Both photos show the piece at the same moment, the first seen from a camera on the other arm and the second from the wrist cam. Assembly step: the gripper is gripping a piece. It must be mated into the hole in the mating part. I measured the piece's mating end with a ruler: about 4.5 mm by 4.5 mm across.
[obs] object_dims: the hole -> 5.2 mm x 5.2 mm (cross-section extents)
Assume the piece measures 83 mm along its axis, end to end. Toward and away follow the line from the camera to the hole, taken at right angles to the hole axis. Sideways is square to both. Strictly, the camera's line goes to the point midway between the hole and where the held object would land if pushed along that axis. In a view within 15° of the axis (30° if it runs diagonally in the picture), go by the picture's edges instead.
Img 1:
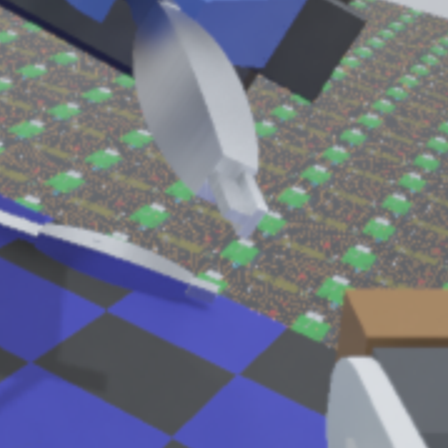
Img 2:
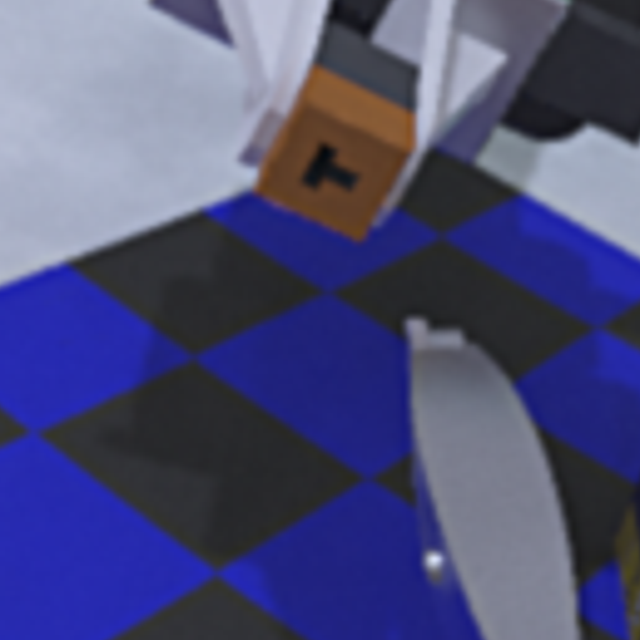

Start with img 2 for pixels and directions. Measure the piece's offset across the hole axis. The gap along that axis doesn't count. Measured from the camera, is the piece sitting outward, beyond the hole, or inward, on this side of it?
Outward
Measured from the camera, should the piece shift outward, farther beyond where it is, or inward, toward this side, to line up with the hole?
Inward
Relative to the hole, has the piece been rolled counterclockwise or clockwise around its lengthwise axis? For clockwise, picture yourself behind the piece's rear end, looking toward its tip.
counterclockwise
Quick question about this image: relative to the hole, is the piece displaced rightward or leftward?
It's displaced rightward.
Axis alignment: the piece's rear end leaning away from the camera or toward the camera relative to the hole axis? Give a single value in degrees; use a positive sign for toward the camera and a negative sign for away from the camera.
5
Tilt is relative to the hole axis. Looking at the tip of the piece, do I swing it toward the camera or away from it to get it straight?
Toward
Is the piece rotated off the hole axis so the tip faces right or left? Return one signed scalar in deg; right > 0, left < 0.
-7
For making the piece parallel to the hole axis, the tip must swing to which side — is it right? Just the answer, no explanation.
yes
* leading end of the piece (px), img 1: (242, 219)
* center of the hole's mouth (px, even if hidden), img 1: (398, 339)
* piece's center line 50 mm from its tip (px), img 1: (162, 29)
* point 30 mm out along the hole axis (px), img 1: (326, 200)
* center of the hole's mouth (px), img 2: (333, 173)
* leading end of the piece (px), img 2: (434, 340)
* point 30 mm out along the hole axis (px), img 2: (309, 326)
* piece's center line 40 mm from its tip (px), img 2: (506, 594)
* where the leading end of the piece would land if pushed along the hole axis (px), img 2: (437, 216)
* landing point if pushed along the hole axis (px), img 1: (283, 334)
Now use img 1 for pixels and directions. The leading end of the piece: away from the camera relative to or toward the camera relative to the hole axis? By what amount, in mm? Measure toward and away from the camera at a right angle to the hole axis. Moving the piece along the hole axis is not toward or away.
toward, 5.3 mm
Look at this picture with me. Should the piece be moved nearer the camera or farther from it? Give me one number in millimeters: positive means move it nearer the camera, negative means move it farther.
-5.3 mm
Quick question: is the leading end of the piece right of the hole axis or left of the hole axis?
left
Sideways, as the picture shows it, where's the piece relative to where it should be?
Too far left
